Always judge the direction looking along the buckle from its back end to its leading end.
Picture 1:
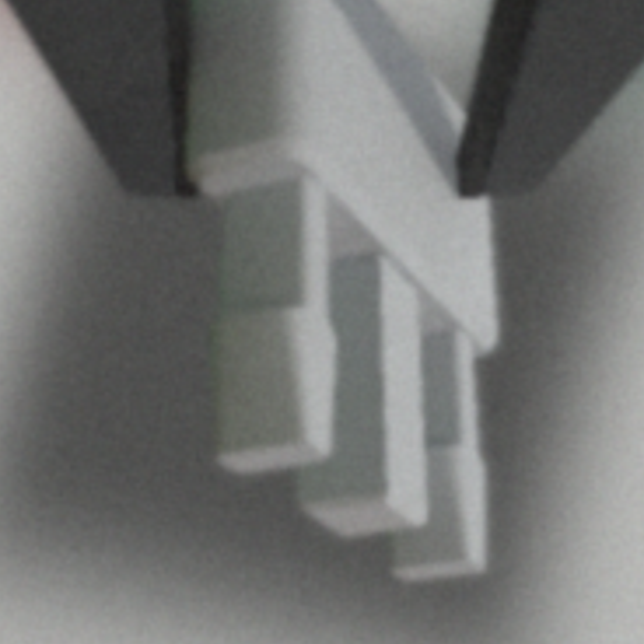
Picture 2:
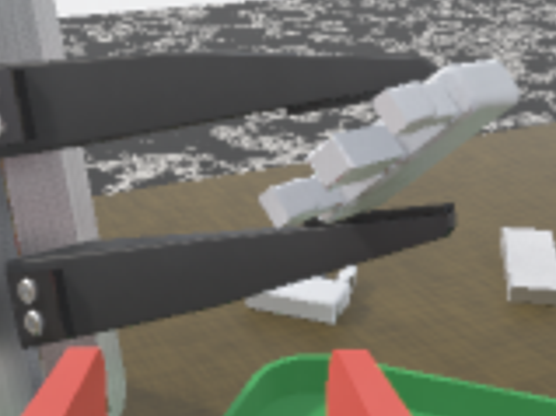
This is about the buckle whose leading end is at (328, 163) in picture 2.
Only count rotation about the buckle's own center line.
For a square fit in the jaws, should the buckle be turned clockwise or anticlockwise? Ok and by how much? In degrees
anticlockwise, 28 deg
